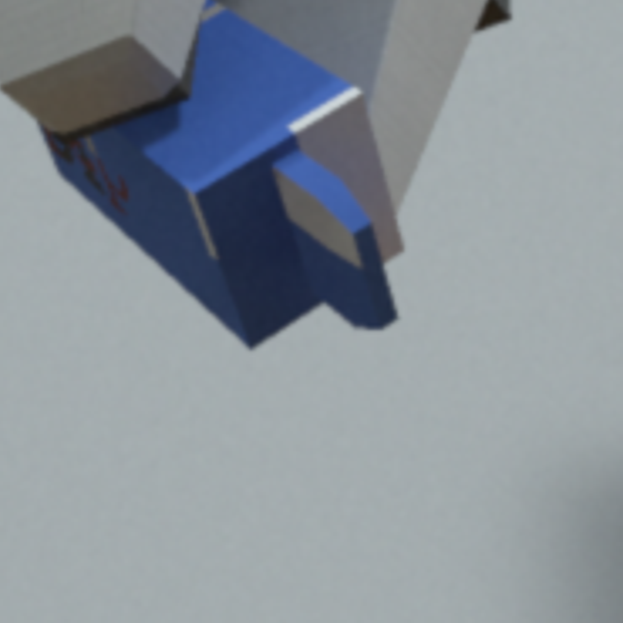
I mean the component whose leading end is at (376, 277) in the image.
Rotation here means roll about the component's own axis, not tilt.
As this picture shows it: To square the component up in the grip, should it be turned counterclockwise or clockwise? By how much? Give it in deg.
counterclockwise, 24°

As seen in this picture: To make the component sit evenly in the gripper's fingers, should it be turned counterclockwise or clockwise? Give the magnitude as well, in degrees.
counterclockwise, 24°
